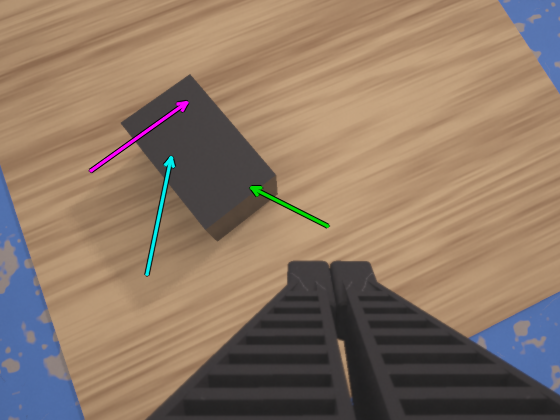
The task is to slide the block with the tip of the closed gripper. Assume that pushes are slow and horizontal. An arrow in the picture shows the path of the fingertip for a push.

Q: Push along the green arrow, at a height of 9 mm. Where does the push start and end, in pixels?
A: From [327, 226] to [251, 187]

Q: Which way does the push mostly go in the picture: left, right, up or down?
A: left

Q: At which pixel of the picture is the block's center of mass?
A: [204, 160]

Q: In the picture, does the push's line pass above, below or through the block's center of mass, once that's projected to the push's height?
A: Through it

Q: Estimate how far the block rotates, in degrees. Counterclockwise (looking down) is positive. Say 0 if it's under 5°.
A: 0
